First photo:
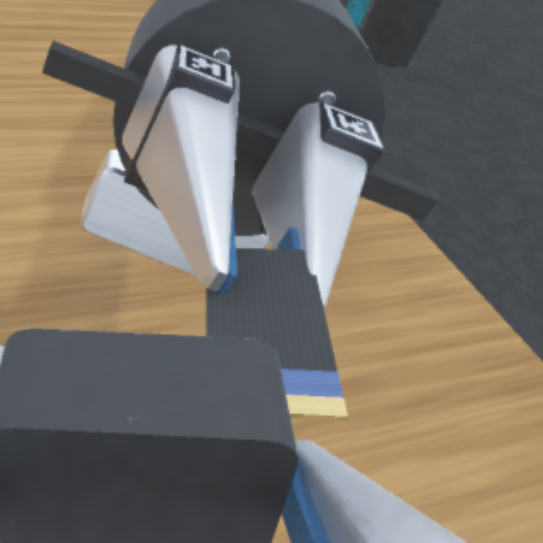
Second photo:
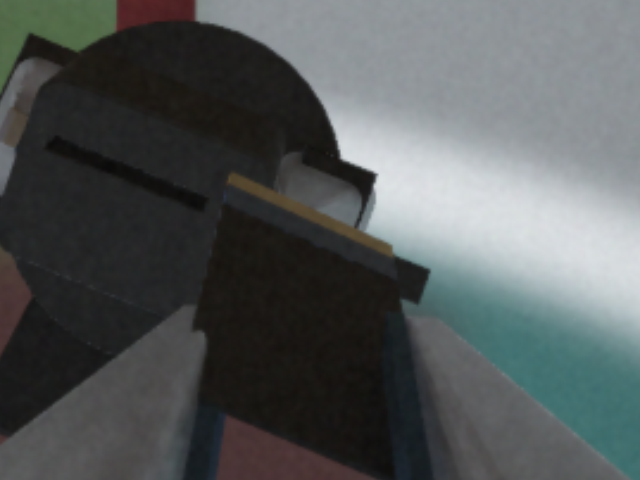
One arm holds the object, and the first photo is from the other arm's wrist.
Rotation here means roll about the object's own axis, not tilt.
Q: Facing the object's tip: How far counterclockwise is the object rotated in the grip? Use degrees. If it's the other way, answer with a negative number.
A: +23
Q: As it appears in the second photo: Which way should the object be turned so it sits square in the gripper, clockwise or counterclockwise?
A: Counterclockwise
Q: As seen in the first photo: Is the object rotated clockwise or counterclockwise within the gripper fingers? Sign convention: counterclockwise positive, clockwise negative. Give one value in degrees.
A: +23
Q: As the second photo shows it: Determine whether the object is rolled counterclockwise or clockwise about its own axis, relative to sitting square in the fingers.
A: Clockwise
